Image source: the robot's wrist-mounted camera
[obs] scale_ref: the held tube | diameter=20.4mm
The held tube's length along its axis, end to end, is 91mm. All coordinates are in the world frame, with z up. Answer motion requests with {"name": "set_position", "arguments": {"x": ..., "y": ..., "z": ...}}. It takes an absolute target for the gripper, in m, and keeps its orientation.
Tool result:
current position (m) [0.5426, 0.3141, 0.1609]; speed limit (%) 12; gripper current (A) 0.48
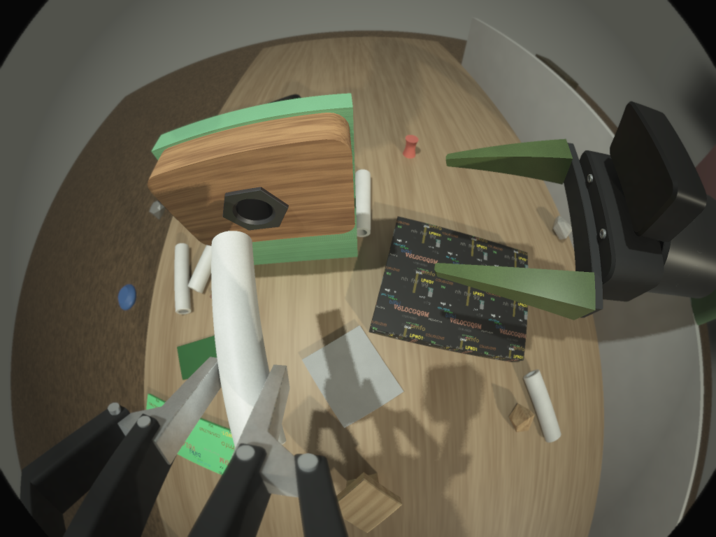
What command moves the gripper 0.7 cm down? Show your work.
Now at [0.5426, 0.3141, 0.1609]
Move by [0.0000, 0.0000, -0.0070]
x: 0.5426 + 0.0000 = 0.5426
y: 0.3141 + 0.0000 = 0.3141
z: 0.1609 - 0.0070 = 0.1539
So: {"name": "set_position", "arguments": {"x": 0.5426, "y": 0.3141, "z": 0.1539}}
